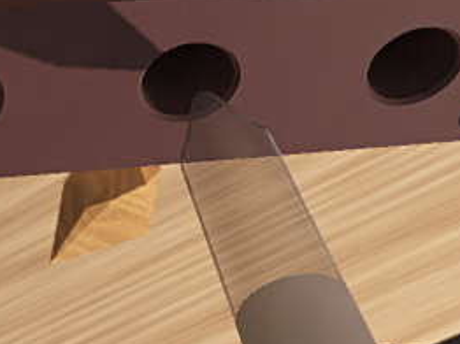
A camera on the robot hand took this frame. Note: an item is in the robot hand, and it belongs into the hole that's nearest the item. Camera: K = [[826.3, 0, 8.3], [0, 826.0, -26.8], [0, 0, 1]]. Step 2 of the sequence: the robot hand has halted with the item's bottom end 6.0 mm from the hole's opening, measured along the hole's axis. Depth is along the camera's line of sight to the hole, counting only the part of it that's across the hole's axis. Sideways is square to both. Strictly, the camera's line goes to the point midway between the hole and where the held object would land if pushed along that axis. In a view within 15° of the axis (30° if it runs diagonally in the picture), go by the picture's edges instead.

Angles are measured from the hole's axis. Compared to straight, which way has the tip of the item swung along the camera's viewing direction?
Away from the camera
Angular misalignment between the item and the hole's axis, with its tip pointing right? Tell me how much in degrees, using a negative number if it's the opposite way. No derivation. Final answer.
1
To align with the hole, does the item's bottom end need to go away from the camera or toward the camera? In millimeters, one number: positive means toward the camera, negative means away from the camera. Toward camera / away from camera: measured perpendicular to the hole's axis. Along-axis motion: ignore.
-1.3
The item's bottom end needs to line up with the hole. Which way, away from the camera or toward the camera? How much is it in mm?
Away, 1.3 mm
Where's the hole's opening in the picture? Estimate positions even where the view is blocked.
x=189, y=83
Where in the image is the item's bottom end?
x=203, y=99
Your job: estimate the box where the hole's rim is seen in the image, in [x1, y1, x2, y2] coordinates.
[142, 45, 235, 118]
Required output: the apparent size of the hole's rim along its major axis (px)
96 px
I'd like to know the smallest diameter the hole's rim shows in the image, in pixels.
69 px
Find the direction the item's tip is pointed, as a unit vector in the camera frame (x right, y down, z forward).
[-0.08, -0.53, 0.85]
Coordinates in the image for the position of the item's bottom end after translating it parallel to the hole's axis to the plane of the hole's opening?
x=192, y=75
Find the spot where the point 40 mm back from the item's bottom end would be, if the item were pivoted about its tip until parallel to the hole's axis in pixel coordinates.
x=301, y=313
